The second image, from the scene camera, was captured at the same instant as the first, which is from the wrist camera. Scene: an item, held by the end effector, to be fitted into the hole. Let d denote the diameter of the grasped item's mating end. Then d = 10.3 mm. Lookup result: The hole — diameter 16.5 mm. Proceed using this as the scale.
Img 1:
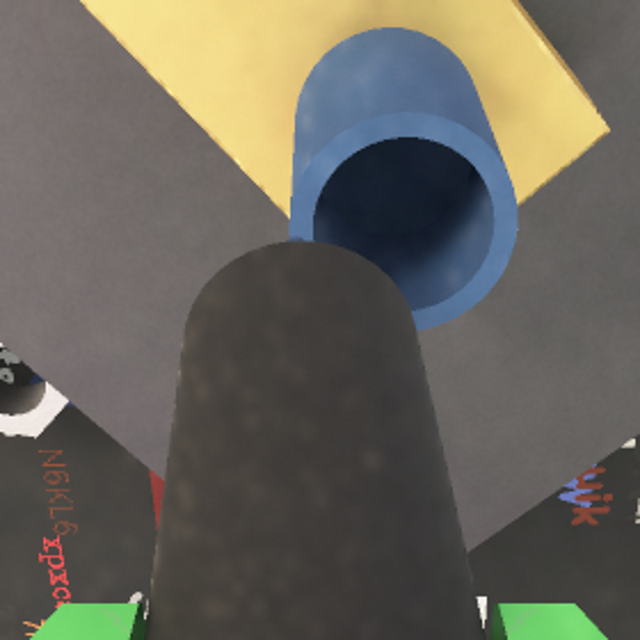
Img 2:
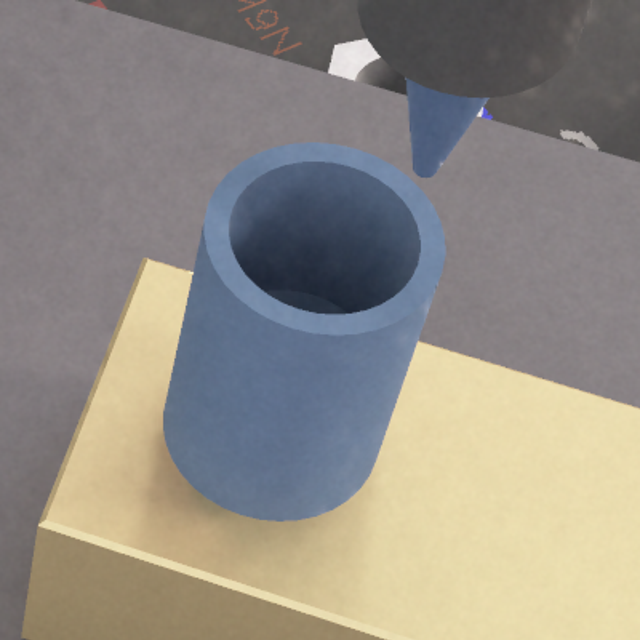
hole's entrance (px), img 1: (403, 228)
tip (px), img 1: (295, 247)
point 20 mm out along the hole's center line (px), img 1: (418, 325)
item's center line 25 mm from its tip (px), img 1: (301, 383)
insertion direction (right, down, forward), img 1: [0.00, -0.58, 0.81]
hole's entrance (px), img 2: (324, 236)
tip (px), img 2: (424, 168)
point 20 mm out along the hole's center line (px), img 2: (367, 84)
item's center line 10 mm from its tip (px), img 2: (445, 93)
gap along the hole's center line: 3.5 mm
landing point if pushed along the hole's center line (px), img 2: (416, 193)
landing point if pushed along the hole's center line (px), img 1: (296, 232)
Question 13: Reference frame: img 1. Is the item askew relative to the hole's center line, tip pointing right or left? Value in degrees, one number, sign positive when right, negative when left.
-2
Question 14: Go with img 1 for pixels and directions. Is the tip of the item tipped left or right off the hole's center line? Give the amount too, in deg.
2° left
